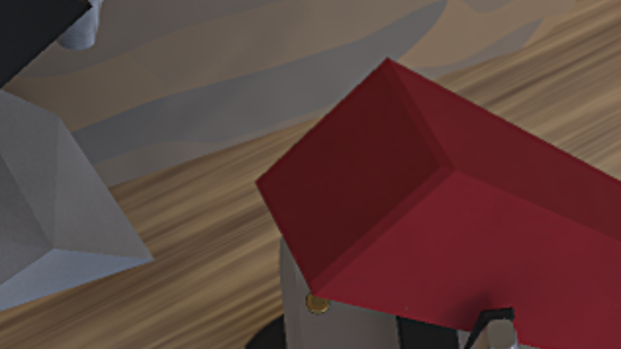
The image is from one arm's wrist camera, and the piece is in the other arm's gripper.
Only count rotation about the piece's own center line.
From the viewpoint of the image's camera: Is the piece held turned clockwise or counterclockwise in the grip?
counterclockwise

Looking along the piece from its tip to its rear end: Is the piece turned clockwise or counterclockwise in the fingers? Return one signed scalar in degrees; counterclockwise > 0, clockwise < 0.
23

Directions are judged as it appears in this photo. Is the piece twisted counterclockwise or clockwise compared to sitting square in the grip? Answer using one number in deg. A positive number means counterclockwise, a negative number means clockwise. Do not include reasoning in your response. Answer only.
23

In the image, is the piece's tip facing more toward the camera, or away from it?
toward

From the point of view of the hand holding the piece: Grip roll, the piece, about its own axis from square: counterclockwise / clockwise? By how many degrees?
clockwise, 23 degrees
